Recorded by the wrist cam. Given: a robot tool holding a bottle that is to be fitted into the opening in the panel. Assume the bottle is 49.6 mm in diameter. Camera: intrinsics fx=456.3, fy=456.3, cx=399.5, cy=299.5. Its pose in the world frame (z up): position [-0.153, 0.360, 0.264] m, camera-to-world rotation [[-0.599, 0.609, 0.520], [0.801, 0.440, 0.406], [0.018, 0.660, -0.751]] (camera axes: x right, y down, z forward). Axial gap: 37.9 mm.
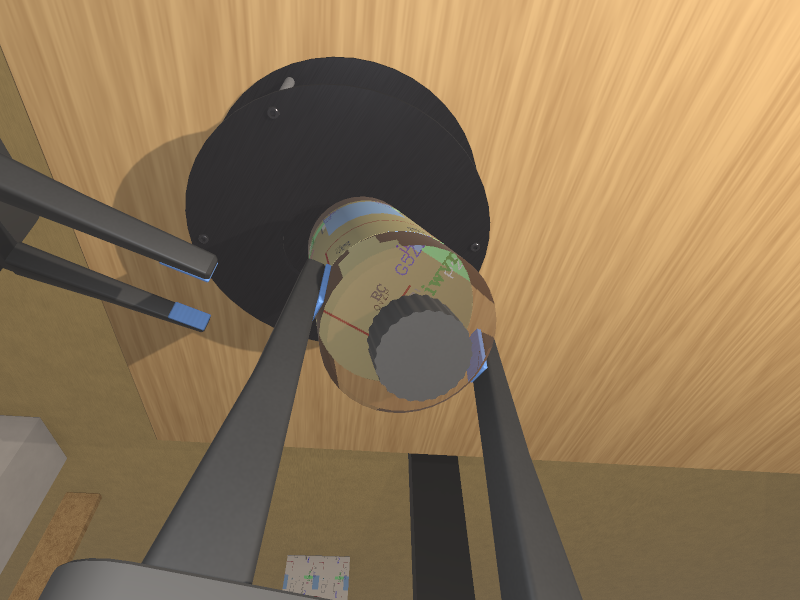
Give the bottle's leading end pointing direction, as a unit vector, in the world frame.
[0.40, 0.05, -0.91]

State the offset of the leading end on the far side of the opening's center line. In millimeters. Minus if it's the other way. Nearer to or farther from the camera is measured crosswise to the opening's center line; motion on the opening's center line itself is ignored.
-29

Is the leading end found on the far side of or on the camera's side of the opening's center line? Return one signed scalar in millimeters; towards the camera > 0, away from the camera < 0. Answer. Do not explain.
+29

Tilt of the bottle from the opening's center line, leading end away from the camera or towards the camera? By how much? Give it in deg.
22.8 deg away

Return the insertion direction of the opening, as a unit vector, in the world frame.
[0.00, 0.00, -1.00]

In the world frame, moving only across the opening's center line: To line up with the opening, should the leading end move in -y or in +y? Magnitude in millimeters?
2 mm -y

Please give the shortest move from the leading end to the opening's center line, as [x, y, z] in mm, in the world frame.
[33.2, -1.9, 0.0]

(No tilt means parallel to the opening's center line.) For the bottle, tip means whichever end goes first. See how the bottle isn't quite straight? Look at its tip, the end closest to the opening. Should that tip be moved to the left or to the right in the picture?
Right
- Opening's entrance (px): (329, 248)
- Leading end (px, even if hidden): (361, 249)
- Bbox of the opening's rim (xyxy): [282, 207, 375, 283]
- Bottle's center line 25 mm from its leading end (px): (369, 263)
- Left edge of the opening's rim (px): (282, 241)
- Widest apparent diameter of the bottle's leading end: 96 px
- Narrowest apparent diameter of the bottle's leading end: 93 px
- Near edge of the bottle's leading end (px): (365, 200)
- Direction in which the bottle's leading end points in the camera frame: [-0.21, -0.33, 0.92]
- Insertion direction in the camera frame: [-0.02, -0.66, 0.75]
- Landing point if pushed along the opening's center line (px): (364, 208)
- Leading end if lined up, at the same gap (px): (322, 291)
